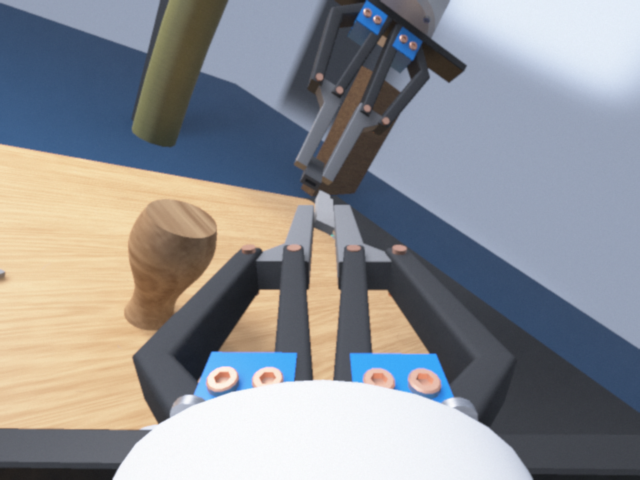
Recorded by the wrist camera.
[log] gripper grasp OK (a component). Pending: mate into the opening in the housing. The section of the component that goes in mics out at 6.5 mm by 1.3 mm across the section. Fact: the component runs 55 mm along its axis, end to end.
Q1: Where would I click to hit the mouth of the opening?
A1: x=310, y=182

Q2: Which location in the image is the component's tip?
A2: x=324, y=193

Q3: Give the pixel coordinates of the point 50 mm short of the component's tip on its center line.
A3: x=323, y=223

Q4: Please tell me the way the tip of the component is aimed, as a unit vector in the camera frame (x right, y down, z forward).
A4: [0.02, -0.40, 0.92]

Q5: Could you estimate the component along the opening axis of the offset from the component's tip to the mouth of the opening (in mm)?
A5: 5.6 mm

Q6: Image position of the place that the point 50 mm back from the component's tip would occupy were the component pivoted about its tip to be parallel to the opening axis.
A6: x=318, y=232

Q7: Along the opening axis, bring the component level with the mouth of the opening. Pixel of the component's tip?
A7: x=324, y=190

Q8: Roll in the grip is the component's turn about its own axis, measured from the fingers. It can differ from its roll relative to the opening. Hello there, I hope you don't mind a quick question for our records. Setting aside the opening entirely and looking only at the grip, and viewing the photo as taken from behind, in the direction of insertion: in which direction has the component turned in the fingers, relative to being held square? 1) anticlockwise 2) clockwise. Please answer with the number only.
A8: 2

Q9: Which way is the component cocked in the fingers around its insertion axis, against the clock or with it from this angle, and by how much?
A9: With the clock, 26°

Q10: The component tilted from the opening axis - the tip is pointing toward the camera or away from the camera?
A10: away

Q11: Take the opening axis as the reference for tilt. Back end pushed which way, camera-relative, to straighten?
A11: Away from the camera.

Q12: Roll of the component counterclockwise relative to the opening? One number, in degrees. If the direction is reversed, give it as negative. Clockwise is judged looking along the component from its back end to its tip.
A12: 5

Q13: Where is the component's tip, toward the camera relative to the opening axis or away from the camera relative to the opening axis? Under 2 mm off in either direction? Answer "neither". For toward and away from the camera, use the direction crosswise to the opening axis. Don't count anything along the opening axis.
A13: away

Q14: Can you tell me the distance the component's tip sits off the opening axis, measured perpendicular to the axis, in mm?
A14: 9.8 mm
